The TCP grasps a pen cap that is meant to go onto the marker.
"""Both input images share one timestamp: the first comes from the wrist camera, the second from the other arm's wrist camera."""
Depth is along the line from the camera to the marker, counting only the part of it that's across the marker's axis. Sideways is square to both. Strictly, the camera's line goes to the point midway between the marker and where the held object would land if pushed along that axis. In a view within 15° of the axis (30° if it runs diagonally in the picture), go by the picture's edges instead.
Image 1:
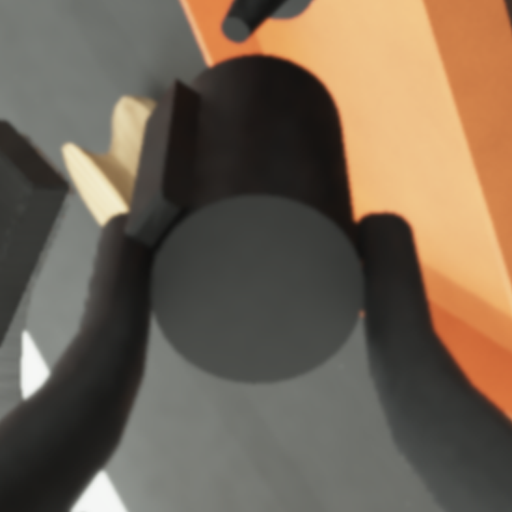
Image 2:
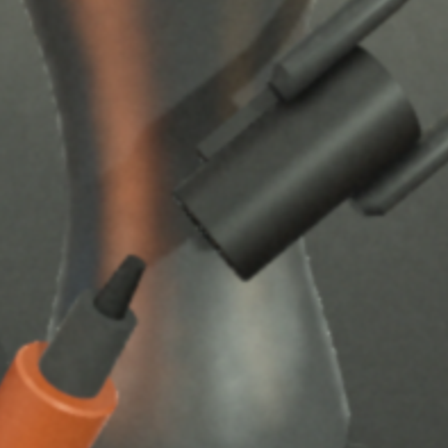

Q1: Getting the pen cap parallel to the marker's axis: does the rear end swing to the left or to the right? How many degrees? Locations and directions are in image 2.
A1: 19 degrees left
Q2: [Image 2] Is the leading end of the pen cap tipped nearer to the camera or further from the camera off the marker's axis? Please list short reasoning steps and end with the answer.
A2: If it were straight, the pen cap would be seen about 69° from end-on
It's seen about 92° from end-on
Its rear end leans 92 - 69 = 23° further from the camera, so its leading end points nearer to the camera
=> Nearer
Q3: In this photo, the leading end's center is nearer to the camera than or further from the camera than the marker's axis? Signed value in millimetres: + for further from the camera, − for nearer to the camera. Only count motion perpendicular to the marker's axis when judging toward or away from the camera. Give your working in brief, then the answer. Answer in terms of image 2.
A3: Image 2: leading end at (207, 238), marker at (136, 261)
Image 1: leading end at (257, 133), marker at (234, 30)
Let g be the gap along the axis, d the offset away from image 2's camera, and s the offset to the right in image 2
s ≈ 6.5 mm
In image 2 it looks 7.3 mm out along the axis: 0.91 g + 0.41 d - 0.01 s = 7.3
In image 1 it looks 6.2 mm out along the axis: 0.68 g - 0.68 d - 0.26 s = 6.2
Solving: g = 9.2 mm, d = -2.4 mm
=> -2.4
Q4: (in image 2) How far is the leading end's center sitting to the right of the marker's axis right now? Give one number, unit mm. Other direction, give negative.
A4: 6.5
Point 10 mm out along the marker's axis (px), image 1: (189, 93)
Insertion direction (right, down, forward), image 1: [0.39, -0.66, 0.64]
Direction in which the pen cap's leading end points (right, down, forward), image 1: [0.00, -0.46, 0.89]
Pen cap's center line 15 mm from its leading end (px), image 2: (296, 165)
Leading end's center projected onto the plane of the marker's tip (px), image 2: (174, 292)
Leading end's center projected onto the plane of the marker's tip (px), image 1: (295, 74)
